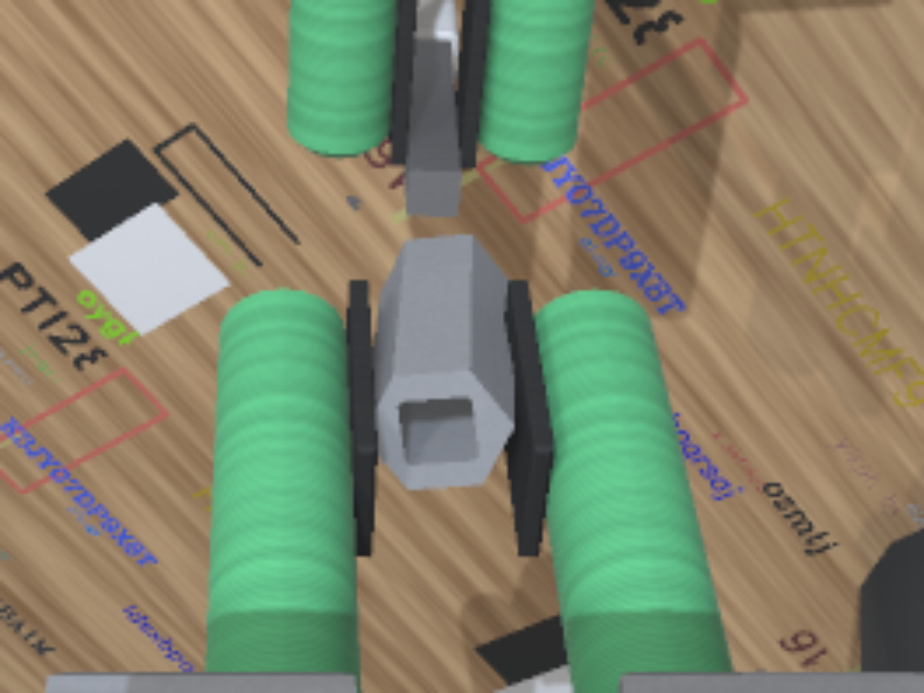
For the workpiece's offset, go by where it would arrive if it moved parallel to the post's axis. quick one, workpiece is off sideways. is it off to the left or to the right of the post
to the right

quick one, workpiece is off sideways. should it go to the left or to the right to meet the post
to the left

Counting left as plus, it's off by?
-1 mm

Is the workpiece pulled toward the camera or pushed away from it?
pulled

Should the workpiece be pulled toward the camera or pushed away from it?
pushed

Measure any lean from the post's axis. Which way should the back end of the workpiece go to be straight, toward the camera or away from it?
Away from the camera, by 9.0°.

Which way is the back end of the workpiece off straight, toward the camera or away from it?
Toward the camera, by 9.0°.

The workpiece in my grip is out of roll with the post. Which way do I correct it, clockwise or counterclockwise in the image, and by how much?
Clockwise, by 9.7°.

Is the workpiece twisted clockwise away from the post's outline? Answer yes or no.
No

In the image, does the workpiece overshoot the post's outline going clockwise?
No.

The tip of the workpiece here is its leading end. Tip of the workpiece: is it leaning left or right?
Right.

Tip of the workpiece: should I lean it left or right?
Left.
